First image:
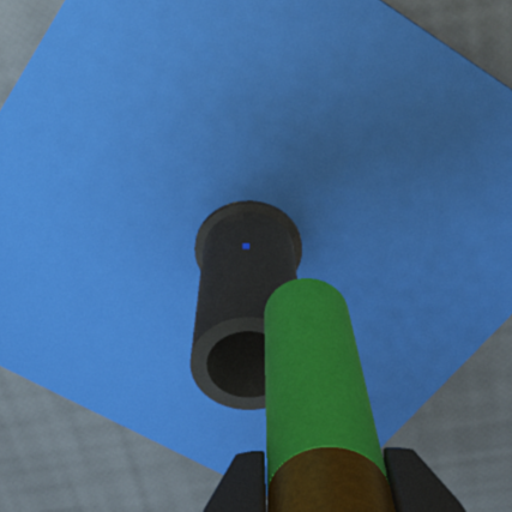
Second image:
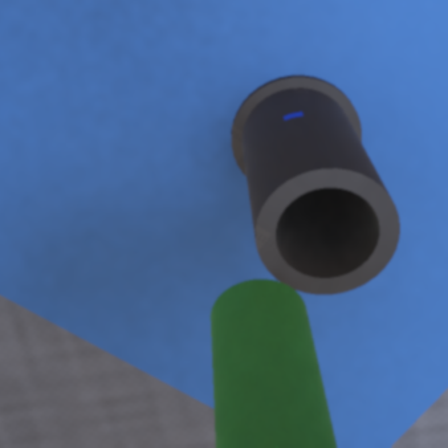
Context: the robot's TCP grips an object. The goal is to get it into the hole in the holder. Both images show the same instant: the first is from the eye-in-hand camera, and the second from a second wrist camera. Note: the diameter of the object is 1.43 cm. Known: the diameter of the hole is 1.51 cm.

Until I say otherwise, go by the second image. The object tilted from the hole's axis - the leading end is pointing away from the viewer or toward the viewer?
toward

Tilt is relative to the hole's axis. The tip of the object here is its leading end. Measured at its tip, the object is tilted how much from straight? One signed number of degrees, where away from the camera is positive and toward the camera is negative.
-6°

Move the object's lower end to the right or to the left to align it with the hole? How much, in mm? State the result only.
right, 12.4 mm

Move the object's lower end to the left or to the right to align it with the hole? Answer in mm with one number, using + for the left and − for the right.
-12.4
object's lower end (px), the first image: (306,314)
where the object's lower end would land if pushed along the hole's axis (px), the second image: (257,307)
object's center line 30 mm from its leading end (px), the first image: (326,478)
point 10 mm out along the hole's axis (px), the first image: (248,415)
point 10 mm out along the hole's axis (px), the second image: (341,277)
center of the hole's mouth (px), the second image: (327,233)

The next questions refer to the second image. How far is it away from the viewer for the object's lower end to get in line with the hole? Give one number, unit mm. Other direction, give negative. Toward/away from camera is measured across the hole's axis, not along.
-10.2
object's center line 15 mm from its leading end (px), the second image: (270,404)
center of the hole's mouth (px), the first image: (248,365)
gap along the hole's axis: 1.7 mm
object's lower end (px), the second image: (258,314)
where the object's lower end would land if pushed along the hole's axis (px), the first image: (305,307)

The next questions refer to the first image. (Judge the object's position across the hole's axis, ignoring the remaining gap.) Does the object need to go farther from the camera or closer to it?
Farther from the camera, by 12.0 mm.

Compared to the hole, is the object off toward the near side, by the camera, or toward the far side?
Toward the near side, 12.0 mm.
